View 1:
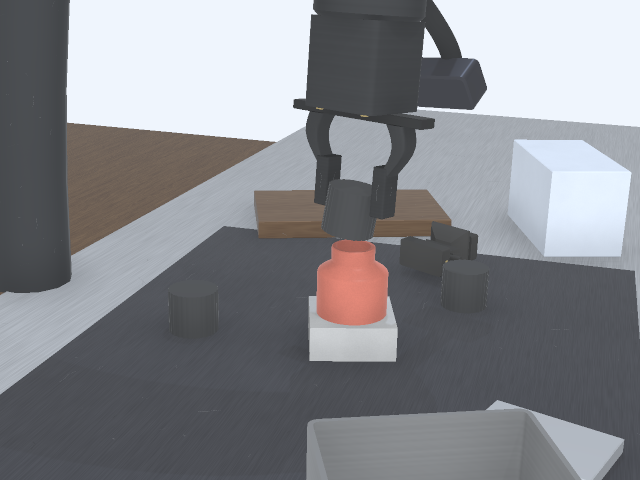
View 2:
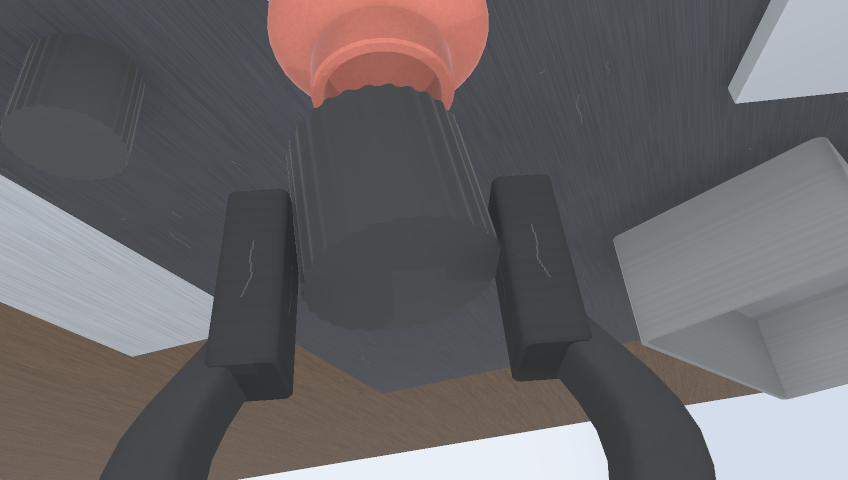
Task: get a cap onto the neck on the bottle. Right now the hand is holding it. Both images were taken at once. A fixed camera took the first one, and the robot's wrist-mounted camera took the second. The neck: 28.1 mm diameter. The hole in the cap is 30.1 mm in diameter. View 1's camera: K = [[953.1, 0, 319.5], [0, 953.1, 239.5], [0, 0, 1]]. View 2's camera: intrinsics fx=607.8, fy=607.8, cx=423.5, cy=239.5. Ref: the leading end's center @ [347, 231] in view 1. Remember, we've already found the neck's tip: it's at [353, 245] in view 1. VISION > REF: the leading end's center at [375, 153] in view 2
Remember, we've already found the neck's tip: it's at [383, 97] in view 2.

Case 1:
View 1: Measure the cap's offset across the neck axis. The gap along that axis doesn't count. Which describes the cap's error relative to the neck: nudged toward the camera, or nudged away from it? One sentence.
It's nudged toward the camera.
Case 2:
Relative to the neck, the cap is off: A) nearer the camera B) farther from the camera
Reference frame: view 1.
A
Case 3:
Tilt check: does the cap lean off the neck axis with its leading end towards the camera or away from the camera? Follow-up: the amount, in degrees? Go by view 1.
0.8° away
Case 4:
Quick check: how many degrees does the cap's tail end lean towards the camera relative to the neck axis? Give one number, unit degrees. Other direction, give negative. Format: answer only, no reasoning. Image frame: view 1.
0.8
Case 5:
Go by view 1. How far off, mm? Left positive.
4.5 mm
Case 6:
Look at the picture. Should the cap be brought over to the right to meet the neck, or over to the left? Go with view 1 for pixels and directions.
right
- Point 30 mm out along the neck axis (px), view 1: [355, 200]
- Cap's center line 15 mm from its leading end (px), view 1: [351, 209]
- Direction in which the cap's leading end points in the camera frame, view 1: [-0.17, 0.93, 0.33]
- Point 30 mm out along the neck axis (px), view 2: [391, 226]
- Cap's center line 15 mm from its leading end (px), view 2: [388, 213]
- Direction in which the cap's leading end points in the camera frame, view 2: [-0.21, -0.79, 0.58]
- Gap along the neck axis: 10.3 mm
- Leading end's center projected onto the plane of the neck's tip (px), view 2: [373, 114]
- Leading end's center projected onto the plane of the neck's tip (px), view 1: [346, 246]
